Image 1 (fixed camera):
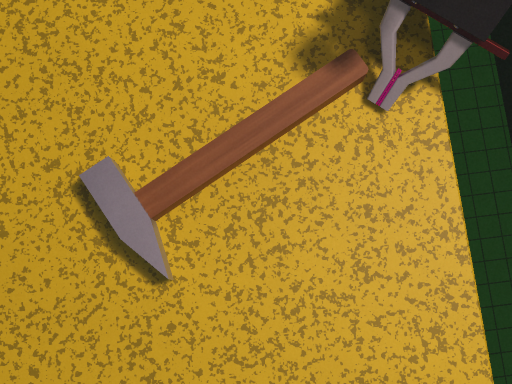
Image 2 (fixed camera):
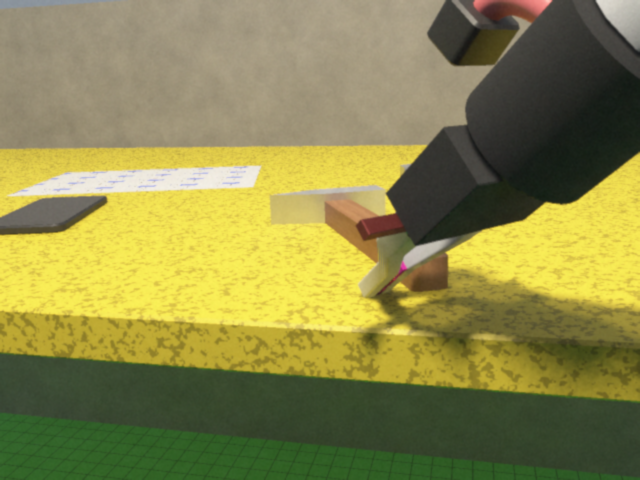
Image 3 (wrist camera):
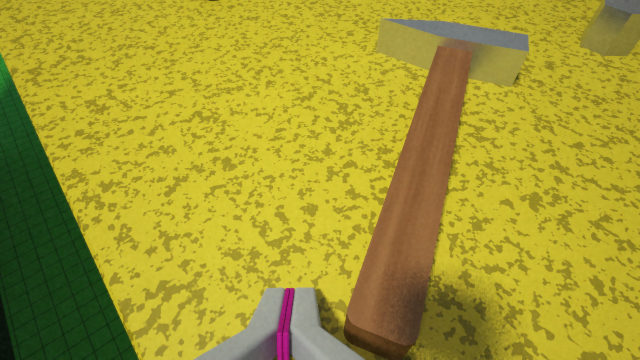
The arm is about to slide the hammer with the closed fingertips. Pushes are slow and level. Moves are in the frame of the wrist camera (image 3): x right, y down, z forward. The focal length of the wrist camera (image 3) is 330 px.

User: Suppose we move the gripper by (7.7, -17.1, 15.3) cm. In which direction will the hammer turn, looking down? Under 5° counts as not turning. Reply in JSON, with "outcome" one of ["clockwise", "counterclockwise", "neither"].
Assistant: {"outcome": "clockwise"}

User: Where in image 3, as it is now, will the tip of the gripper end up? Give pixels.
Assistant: (396, 33)

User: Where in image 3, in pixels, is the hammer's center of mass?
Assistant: (456, 59)

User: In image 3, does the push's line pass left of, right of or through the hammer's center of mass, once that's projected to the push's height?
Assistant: Left of it

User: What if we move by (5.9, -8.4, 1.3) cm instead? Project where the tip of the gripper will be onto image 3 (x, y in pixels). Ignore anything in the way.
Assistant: (431, 91)
